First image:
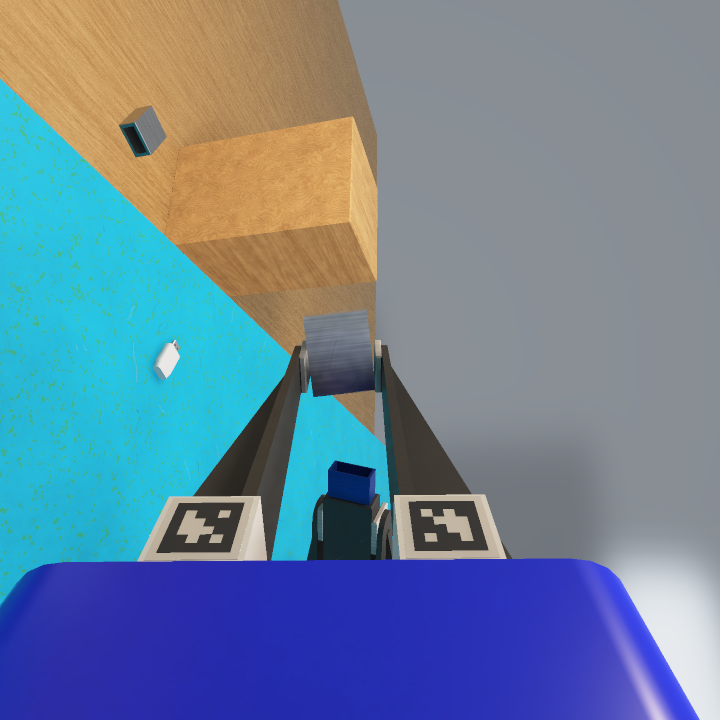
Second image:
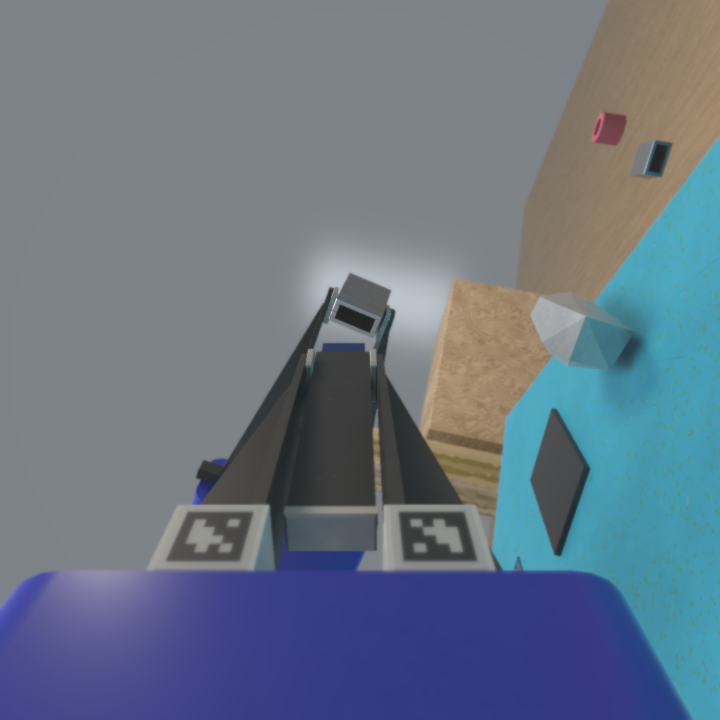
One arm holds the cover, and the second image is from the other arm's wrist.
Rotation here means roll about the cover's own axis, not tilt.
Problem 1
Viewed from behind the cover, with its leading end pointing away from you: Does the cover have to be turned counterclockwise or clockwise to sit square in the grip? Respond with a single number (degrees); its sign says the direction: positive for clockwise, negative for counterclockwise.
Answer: +0.5
